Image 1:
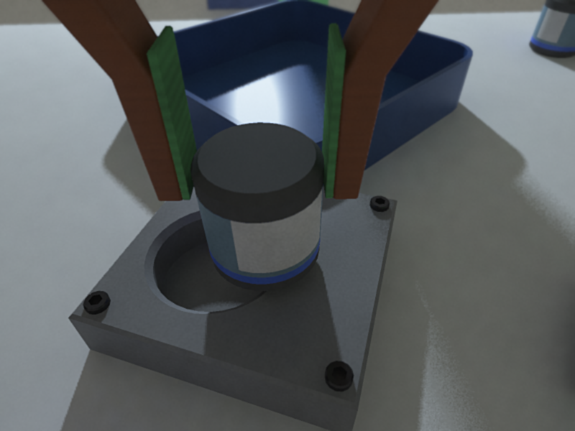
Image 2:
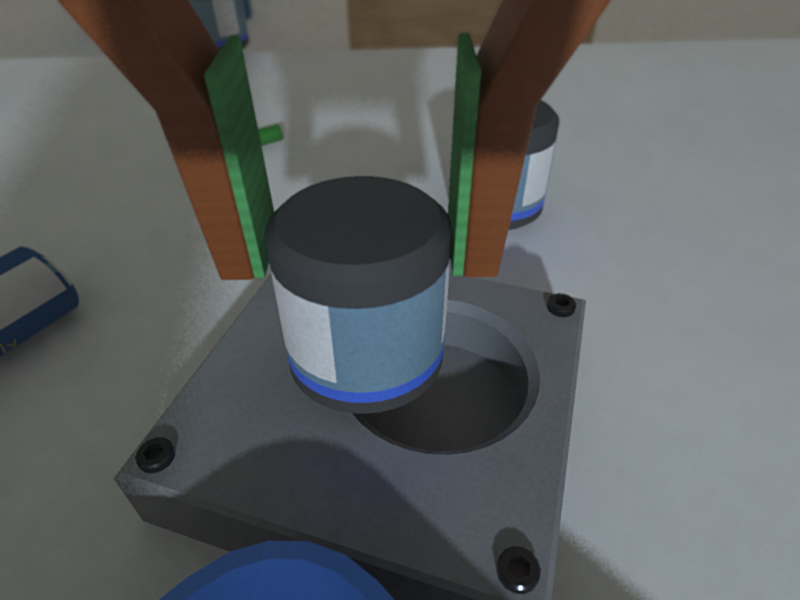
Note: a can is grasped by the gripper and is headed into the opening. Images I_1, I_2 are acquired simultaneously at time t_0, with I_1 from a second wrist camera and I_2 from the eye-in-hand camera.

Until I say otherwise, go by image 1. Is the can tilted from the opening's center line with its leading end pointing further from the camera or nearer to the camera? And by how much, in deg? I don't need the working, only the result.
2° further
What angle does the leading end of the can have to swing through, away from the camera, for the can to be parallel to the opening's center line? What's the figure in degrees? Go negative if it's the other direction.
-2
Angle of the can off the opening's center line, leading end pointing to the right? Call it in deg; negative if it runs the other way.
1
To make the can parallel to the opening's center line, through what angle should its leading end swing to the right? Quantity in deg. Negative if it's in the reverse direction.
-1
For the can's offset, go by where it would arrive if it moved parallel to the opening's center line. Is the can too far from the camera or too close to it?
Too close to the camera, by 3.2 mm.
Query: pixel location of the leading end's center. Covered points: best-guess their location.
(265, 250)
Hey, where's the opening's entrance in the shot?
(216, 253)
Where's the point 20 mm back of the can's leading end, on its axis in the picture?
(261, 199)
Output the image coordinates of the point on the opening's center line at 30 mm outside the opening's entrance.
(200, 172)
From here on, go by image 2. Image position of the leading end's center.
(366, 358)
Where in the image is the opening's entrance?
(438, 366)
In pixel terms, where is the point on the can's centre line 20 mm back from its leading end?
(362, 283)
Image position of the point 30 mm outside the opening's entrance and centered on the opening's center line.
(444, 252)
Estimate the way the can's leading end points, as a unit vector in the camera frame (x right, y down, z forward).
[0.00, 0.76, 0.65]
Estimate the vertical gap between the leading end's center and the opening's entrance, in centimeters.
0.21
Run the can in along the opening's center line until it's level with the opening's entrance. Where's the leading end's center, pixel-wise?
(367, 365)
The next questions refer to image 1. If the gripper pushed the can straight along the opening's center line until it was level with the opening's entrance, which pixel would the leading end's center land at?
(265, 254)
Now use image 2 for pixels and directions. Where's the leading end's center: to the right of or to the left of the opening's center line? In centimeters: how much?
1.48 cm left
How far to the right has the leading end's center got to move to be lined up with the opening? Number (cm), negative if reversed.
1.48
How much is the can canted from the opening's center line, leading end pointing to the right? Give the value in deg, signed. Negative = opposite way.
0
